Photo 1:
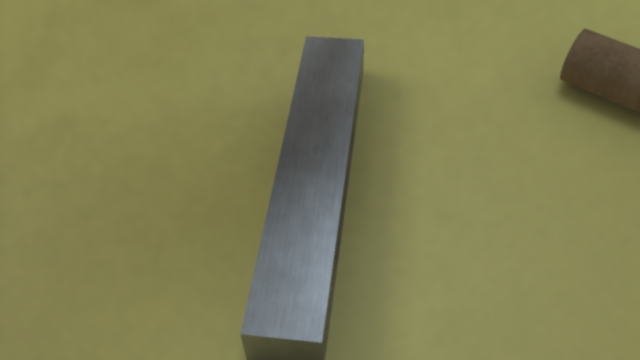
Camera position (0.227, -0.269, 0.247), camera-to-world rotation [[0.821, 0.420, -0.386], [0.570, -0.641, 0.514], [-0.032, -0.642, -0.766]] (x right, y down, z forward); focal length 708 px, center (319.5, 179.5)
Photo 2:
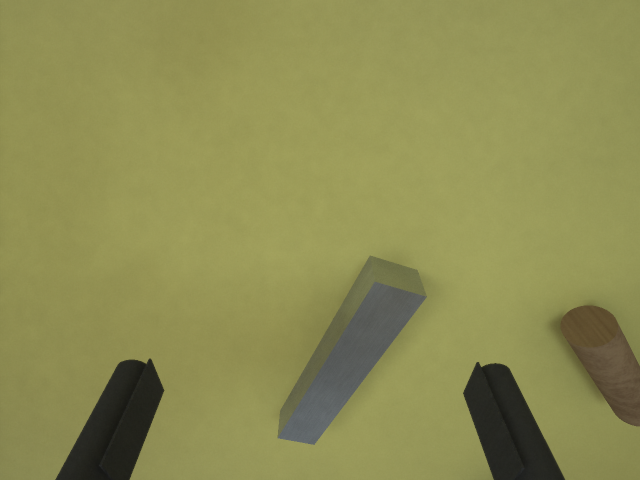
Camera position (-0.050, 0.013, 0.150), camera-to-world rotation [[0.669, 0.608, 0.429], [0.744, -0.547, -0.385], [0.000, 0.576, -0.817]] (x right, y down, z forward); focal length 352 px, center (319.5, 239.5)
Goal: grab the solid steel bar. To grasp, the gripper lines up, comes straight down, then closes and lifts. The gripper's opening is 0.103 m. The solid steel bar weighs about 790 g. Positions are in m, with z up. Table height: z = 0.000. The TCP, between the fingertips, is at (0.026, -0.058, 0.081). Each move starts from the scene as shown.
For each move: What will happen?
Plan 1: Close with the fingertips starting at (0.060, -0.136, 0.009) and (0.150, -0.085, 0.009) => It's held firmly, and lifts cleanly.
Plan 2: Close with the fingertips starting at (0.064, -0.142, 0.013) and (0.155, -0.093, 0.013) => It's held firmly, and lifts cleanly.
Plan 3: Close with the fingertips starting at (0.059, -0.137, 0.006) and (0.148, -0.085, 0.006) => It's held firmly, and lifts cleanly.
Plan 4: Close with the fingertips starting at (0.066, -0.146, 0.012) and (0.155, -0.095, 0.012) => It's held firmly, and lifts cleanly.
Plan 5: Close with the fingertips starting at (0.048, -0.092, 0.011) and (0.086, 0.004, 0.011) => It slips out as the fingers close.
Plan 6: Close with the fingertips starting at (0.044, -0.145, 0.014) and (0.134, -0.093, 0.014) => It's held firmly, and lifts cleanly.
